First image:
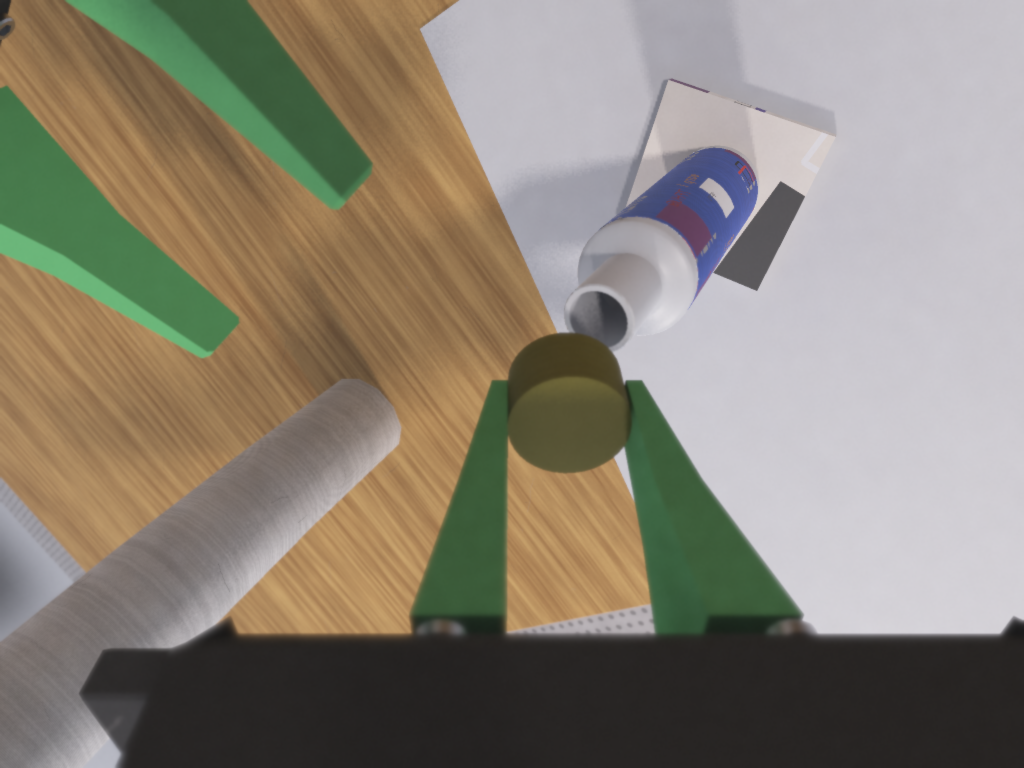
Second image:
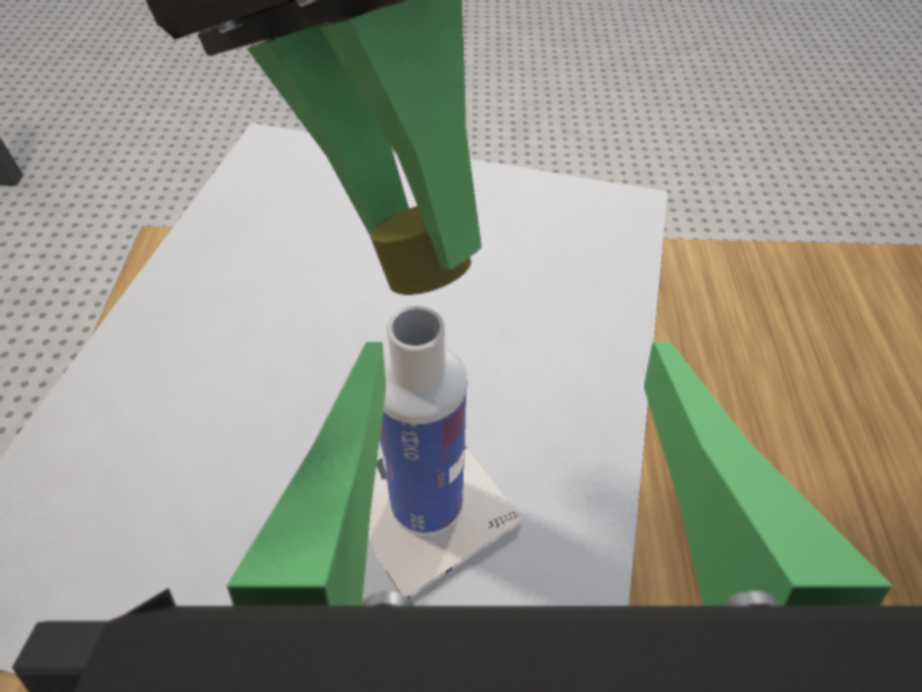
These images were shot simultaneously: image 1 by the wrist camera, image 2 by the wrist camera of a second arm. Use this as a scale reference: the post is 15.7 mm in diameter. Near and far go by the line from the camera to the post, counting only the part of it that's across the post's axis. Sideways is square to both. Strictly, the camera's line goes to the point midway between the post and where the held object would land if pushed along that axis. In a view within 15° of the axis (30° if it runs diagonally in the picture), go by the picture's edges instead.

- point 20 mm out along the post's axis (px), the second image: [412, 274]
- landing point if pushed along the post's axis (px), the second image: [431, 315]
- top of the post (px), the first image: [597, 320]
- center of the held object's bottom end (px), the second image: [430, 273]
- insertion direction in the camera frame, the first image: [0.46, -0.47, 0.75]
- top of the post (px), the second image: [416, 326]
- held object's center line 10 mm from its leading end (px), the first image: [567, 411]
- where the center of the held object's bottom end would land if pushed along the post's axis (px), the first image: [594, 344]
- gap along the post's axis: 16.2 mm

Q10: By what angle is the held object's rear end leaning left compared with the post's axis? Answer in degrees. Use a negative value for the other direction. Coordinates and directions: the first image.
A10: -25

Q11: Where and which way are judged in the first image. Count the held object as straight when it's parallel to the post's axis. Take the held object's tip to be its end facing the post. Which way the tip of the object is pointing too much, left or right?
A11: It points too much to the left.
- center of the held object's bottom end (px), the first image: [564, 379]
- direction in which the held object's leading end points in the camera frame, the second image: [0.28, 0.83, 0.49]
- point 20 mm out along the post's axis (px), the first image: [559, 363]

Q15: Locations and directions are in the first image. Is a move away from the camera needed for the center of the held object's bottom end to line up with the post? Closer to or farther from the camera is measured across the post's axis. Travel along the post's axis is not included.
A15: no

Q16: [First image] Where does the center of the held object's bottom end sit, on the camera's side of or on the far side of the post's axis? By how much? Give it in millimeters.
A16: far side, 5.1 mm
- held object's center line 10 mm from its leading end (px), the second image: [418, 238]

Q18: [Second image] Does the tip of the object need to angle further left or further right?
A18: Further left

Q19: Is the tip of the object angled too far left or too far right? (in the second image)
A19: Too far right
